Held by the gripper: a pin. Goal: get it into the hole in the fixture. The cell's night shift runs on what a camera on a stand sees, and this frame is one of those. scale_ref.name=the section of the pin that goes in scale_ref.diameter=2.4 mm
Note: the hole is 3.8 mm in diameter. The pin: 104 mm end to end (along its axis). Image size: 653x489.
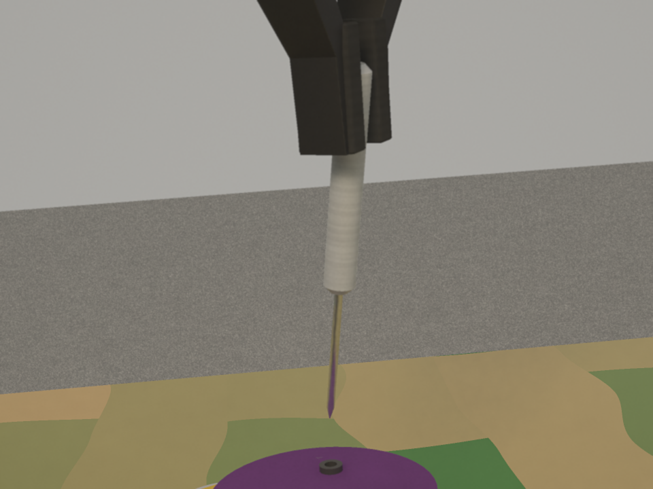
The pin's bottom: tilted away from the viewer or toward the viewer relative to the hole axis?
Away
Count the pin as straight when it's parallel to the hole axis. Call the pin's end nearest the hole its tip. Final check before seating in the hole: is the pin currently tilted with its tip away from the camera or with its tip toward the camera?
It is tilted with its tip 6° away from the camera.
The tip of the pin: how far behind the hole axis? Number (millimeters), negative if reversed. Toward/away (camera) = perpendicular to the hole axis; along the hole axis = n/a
-1.1
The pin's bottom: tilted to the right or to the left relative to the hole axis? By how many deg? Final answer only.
Left, 7 degrees
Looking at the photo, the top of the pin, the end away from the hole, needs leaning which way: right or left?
left
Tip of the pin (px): (329, 418)
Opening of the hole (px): (330, 464)
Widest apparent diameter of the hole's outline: 13 px
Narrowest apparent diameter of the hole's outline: 5 px
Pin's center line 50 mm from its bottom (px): (341, 256)
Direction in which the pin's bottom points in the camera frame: [-0.06, 0.94, 0.33]
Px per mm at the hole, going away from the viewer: 1.4
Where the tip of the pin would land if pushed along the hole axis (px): (332, 465)
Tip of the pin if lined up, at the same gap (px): (327, 416)
